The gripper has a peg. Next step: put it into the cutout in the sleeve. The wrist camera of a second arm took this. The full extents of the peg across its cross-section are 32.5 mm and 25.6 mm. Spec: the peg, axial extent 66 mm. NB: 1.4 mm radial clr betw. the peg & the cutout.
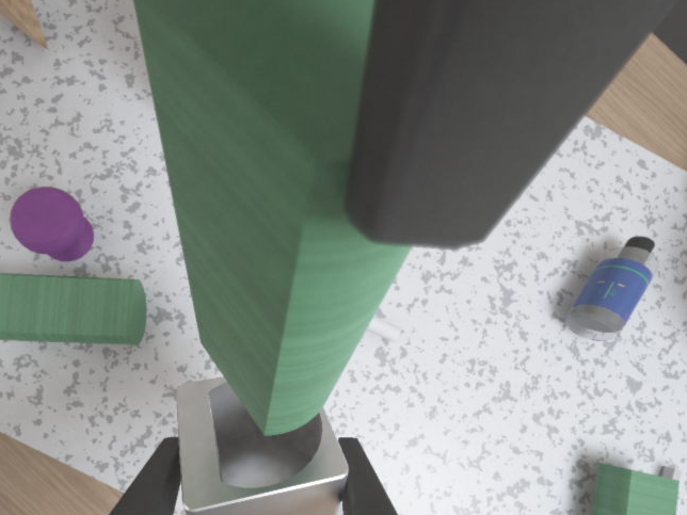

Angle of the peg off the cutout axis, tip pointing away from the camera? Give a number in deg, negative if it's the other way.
20
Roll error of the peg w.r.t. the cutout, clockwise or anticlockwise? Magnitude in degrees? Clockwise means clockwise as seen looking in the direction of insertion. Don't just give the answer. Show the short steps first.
Across its tip, its midline runs from (217, 394) to (308, 340)
Matched to the cutout, that would run from (209, 375) to (317, 357)
So it's rolled about 23° anticlockwise
Answer: anticlockwise, 23°
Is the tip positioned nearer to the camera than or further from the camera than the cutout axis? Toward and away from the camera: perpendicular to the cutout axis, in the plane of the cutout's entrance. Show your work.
Tip at (264, 366), cutout at (254, 424)
Gap along the axis ≈ 19.5 mm
Pushed straight in, it lands at (266, 418)
Its miss has a component of 5.5 px further from the camera
Scale that way ≈ 3.07 px/mm
Offset = 5.5 / 3.07 = 1.8 mm
Answer: further
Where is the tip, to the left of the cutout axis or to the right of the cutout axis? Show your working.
Tip at (264, 366), cutout at (254, 424)
Gap along the axis ≈ 19.5 mm
Pushed straight in, it lands at (266, 418)
Its miss has a component of 11.8 px to the right
Scale that way ≈ 3.8 px/mm
Offset = 11.8 / 3.8 = 3.1 mm
Answer: right
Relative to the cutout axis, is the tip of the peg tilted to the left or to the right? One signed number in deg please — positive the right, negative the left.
-3
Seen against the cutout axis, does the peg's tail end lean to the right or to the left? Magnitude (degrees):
right, 3°
